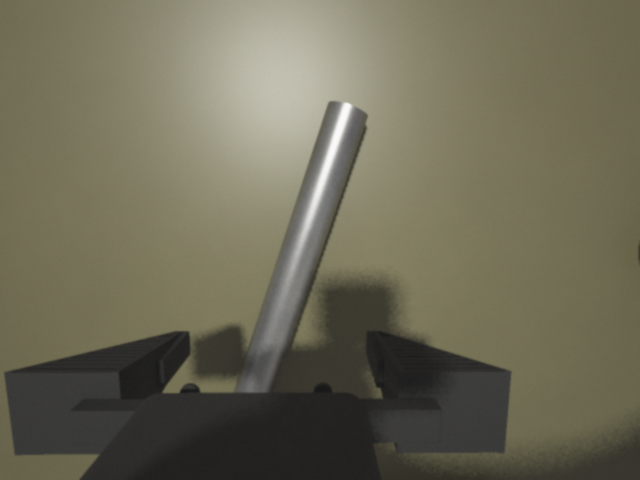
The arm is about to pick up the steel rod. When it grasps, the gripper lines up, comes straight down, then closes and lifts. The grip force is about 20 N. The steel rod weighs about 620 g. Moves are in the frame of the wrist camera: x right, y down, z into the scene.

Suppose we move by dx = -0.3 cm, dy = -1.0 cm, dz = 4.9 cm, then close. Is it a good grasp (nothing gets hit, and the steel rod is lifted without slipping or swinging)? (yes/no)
no
